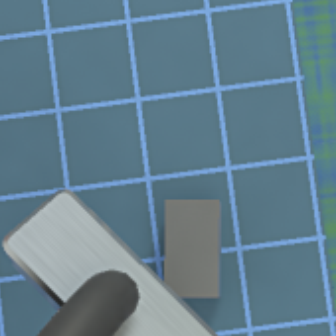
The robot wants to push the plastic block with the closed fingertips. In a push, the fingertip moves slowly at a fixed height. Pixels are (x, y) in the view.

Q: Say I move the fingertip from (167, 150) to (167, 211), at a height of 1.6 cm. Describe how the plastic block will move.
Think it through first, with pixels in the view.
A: In the view, it goes mostly down.
The center of mass is at (193, 249).
The push's line passes left of the center of mass.
Pushing down, left of the center of mass, turns it counterclockwise.
Answer: It slides, and turns counterclockwise by about 15° (seen from above).
